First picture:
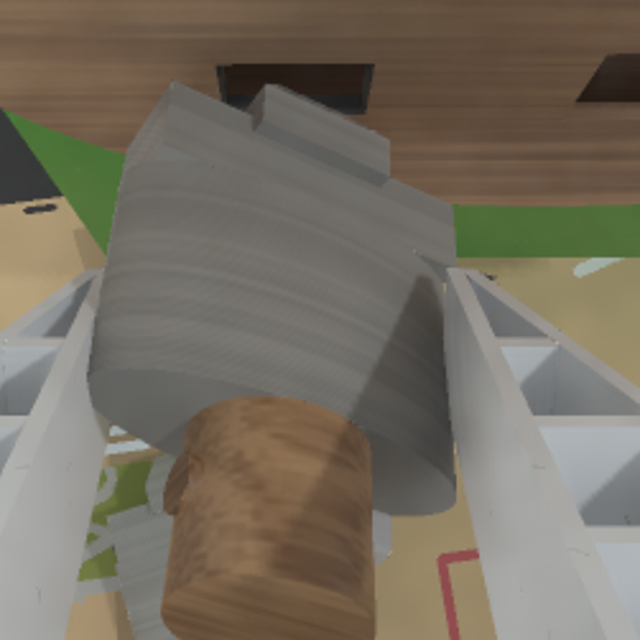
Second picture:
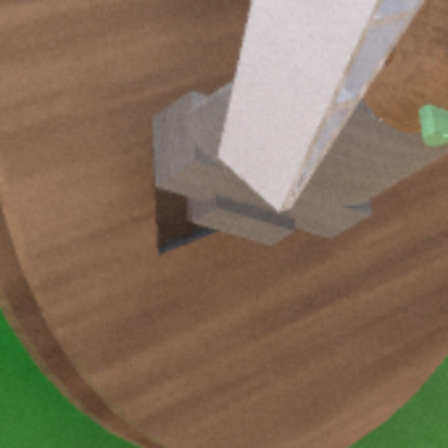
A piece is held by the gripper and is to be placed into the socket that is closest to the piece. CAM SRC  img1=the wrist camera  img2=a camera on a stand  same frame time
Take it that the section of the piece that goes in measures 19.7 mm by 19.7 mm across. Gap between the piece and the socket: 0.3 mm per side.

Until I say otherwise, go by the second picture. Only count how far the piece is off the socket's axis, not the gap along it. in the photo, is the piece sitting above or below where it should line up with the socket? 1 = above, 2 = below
2
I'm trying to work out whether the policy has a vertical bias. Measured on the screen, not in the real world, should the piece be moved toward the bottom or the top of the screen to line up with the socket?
Top
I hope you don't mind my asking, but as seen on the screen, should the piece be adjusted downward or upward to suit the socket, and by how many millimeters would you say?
Upward, 2.1 mm
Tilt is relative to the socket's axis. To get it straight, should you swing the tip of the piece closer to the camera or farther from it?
closer
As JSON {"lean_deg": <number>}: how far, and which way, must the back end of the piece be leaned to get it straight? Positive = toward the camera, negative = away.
{"lean_deg": -12}
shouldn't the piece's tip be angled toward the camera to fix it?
yes
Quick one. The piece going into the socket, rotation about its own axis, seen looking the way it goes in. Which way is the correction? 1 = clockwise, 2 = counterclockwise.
2
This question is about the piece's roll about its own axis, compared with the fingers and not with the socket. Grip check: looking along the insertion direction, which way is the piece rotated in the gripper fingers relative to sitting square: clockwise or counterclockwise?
Clockwise
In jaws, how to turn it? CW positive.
-29°
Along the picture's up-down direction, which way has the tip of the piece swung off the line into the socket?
Downward
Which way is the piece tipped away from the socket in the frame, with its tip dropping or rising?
dropping
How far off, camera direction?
0.7 mm too far from the camera.
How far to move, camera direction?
0.7 mm toward the camera.
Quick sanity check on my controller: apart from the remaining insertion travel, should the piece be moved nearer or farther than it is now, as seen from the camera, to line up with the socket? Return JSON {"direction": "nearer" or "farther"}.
{"direction": "nearer"}
